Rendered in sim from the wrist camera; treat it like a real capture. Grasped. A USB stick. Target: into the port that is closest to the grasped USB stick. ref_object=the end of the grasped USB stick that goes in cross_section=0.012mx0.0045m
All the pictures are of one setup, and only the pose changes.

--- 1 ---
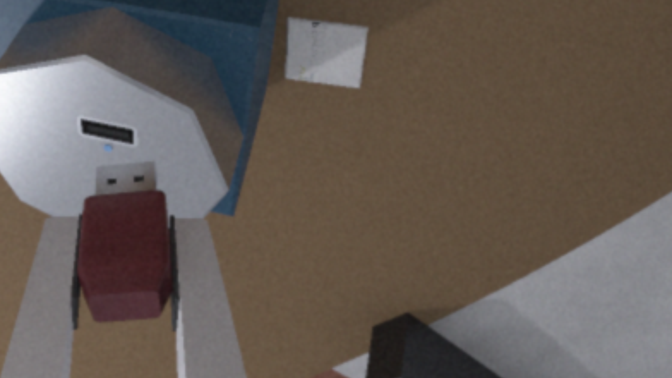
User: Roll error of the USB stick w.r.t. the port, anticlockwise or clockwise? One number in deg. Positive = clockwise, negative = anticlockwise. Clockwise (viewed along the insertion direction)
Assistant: -8

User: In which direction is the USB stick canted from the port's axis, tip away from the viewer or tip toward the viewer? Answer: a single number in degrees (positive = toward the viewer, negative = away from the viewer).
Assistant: -18

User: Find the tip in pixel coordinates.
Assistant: (127, 171)

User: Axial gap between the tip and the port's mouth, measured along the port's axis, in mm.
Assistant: 14 mm

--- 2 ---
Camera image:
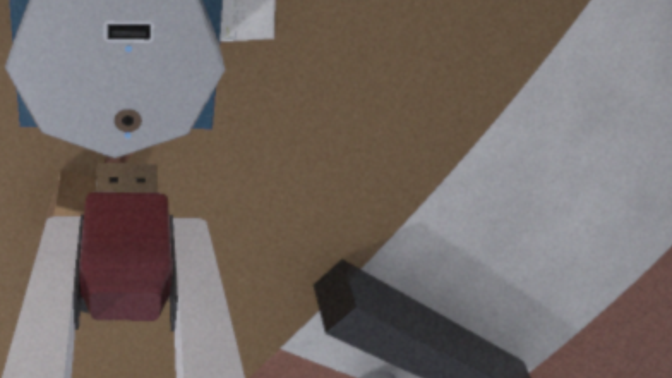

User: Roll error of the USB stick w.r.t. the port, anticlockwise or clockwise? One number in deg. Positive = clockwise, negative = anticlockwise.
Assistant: 0

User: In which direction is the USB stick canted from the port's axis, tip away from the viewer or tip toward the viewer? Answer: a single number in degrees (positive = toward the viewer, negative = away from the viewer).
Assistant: 0

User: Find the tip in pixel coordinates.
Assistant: (127, 171)

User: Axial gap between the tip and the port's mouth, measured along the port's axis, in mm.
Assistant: 66 mm

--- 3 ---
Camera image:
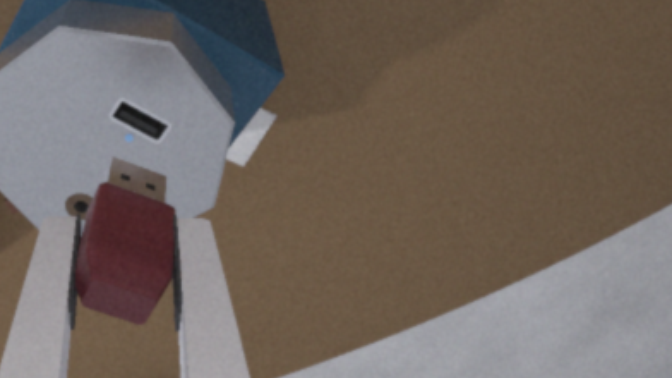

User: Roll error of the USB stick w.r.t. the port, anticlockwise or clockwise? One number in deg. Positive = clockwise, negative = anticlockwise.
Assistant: -9

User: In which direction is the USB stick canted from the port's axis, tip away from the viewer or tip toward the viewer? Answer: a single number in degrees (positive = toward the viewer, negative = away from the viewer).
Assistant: 0

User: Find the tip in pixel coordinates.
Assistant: (135, 174)

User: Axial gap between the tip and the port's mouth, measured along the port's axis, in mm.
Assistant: 23 mm

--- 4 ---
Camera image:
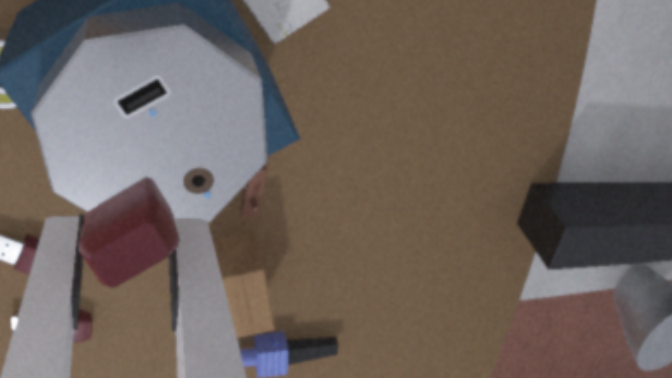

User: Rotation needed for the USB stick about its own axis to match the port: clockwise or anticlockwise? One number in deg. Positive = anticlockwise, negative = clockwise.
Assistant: 1

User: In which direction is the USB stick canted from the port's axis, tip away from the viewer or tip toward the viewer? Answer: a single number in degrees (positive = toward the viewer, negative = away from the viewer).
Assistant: -20

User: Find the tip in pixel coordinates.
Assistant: (127, 198)

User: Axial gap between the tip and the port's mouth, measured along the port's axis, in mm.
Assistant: 40 mm

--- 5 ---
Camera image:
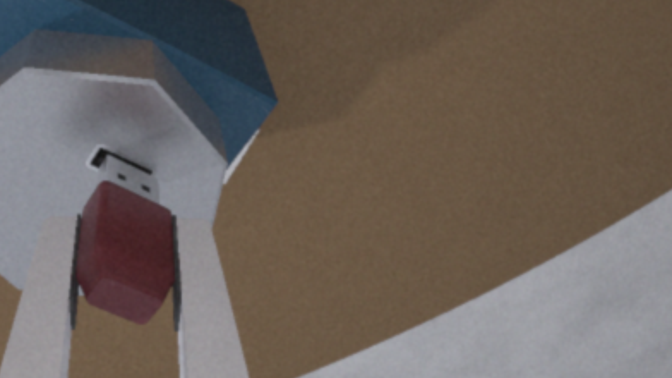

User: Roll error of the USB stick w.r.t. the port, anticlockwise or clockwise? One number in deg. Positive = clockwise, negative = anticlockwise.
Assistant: 0

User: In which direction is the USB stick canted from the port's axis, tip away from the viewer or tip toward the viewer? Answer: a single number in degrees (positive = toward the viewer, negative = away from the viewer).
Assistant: -3

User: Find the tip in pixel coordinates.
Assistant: (128, 174)

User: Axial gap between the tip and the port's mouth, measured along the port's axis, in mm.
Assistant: 2 mm
